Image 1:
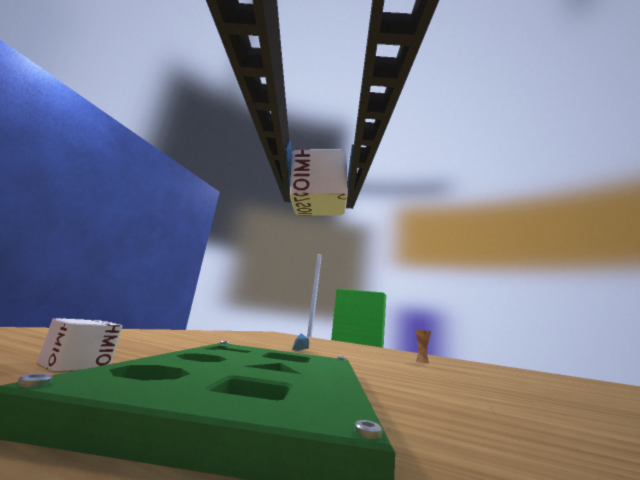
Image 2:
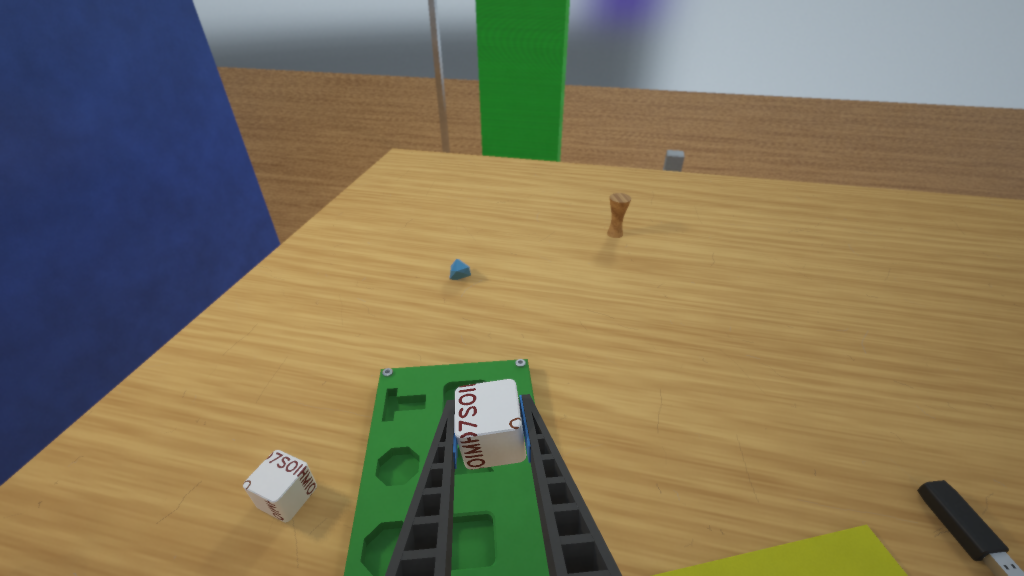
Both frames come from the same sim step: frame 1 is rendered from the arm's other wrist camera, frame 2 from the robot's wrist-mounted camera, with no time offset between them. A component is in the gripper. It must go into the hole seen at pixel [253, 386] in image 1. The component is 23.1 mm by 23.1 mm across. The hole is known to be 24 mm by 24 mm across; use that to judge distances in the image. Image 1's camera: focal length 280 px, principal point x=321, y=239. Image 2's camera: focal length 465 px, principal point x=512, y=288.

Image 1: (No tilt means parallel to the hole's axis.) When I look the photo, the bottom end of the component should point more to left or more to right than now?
left
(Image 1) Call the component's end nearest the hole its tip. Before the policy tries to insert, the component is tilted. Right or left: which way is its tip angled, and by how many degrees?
Right, 6 degrees
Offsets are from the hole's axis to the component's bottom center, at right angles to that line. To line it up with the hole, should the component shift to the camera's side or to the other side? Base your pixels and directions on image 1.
the camera's side
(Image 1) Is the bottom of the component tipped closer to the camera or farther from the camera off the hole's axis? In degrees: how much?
closer, 1 degree
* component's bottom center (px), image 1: x=319, y=206
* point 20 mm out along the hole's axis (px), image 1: x=263, y=326
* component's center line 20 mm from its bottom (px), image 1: x=319, y=165
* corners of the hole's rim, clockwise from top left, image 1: x=205, y=389, x=231, y=375, x=291, y=383, x=281, y=400
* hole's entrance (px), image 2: x=468, y=539
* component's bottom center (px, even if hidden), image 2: x=494, y=439
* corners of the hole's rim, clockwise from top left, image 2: x=443, y=516, x=492, y=512, x=495, y=564, x=442, y=570
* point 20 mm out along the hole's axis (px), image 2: x=465, y=518
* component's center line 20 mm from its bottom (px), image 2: x=486, y=406
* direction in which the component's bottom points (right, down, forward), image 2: [0.11, 0.78, 0.61]
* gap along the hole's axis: 72 mm
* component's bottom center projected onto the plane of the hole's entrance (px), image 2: x=498, y=528
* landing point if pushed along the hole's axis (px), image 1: x=294, y=389
